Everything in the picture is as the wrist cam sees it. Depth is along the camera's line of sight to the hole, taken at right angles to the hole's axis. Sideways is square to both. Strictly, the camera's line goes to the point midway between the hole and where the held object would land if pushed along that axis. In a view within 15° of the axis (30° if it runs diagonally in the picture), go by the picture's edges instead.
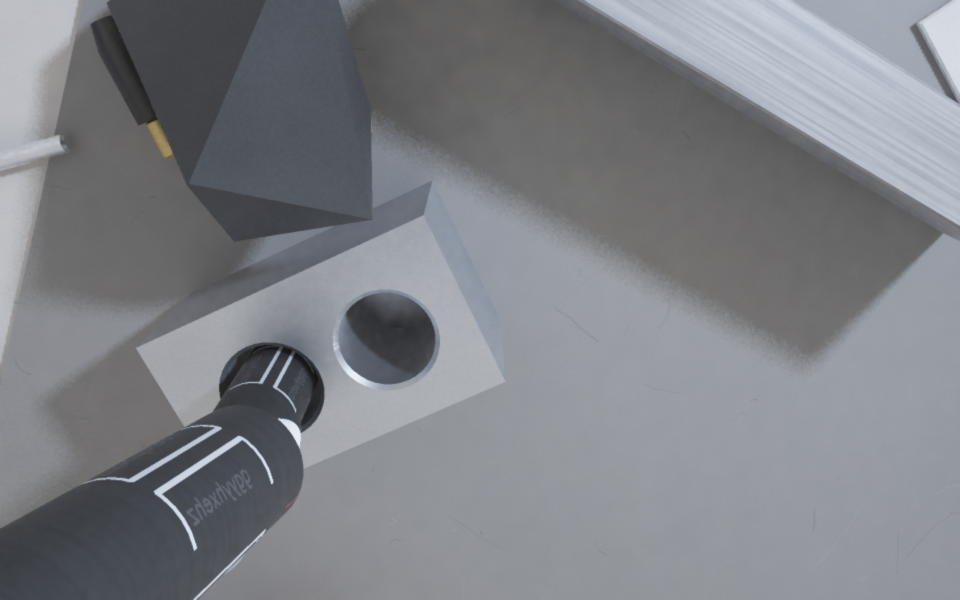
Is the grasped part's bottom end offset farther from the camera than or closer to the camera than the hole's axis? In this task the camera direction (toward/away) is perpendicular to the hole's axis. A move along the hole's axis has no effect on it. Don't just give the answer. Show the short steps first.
Leading end at (296, 426), hole at (386, 340)
Gap along the axis ≈ 61.4 mm
Pushed straight in, it lands at (345, 313)
Its miss has a component of 12.2 px closer to the camera
Scale that way ≈ 4.0 px/mm
Offset = 12.2 / 4.0 = 3.0 mm
Answer: Closer
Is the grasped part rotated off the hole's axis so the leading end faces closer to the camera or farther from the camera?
Farther
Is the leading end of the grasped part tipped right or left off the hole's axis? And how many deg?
11° right
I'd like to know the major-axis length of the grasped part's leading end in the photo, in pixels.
11
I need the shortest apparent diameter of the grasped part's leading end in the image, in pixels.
10
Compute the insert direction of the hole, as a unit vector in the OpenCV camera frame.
[0.00, -0.30, 0.95]
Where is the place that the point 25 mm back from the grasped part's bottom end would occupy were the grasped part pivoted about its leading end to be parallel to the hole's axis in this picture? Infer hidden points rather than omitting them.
(264, 501)
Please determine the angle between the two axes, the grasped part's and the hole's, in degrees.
14
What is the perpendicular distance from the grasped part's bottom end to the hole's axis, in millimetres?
11.6
